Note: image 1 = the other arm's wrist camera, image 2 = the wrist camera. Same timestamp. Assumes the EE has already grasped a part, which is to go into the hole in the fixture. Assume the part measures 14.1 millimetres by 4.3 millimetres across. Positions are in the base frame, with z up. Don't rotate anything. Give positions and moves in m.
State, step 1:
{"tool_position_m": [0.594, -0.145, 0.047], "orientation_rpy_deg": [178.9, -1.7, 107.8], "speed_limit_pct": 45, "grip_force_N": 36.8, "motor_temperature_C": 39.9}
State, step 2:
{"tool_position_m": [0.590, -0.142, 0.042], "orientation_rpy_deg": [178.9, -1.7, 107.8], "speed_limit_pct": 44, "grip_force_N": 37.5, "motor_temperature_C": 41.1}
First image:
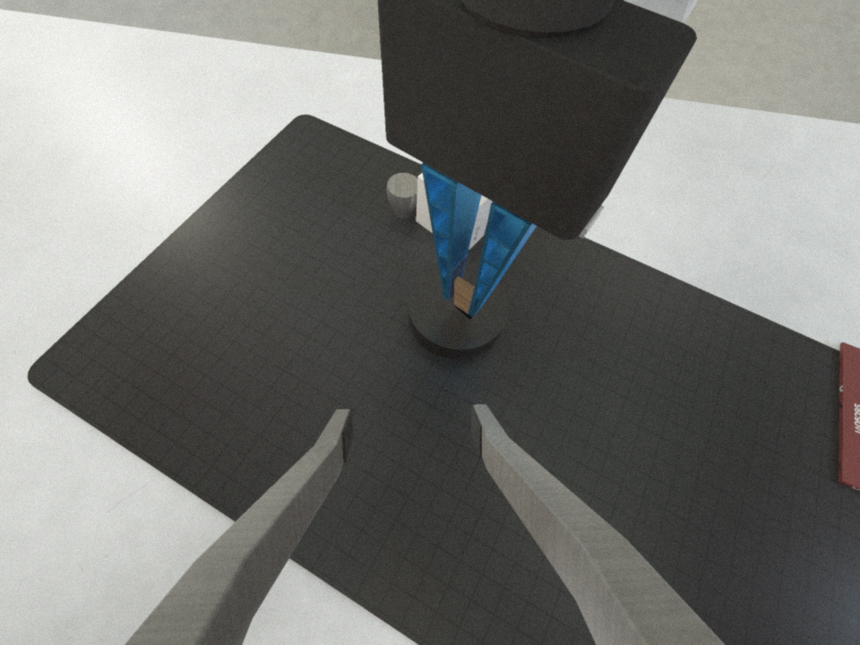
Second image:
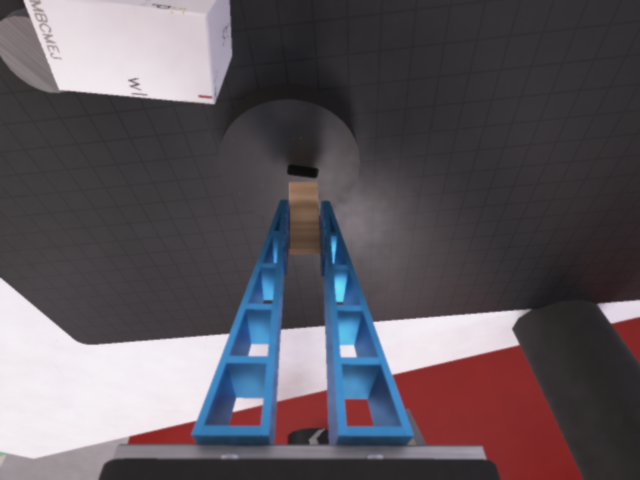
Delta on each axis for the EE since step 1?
[-0.004, 0.003, -0.005]
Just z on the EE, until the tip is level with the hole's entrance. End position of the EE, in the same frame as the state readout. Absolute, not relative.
[0.590, -0.142, 0.034]
